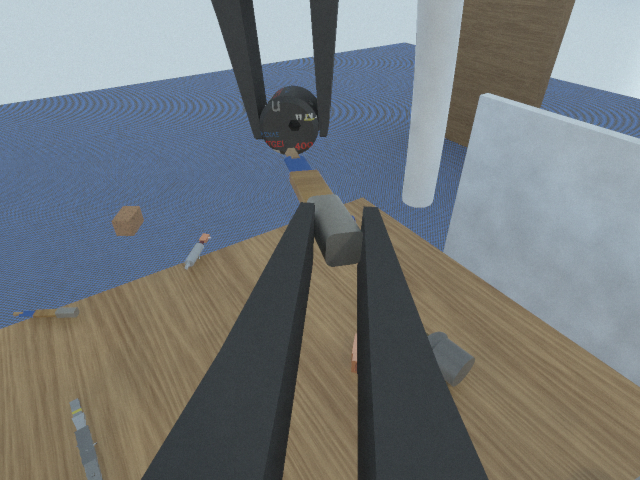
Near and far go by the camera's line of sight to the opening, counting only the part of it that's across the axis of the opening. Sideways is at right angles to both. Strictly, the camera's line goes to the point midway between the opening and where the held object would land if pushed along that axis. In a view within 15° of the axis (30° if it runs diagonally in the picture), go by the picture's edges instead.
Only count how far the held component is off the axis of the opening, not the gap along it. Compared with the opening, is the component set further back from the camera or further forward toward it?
Further back
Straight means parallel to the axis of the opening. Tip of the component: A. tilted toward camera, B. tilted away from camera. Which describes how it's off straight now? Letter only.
B
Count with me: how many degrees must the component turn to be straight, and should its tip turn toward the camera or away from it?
9 degrees, toward the camera.
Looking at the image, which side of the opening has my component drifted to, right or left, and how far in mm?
Right, 2.3 mm
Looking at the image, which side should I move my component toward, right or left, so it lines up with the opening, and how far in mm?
Left, 2.3 mm
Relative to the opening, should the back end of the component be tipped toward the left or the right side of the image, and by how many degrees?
Toward the left side, 16 degrees
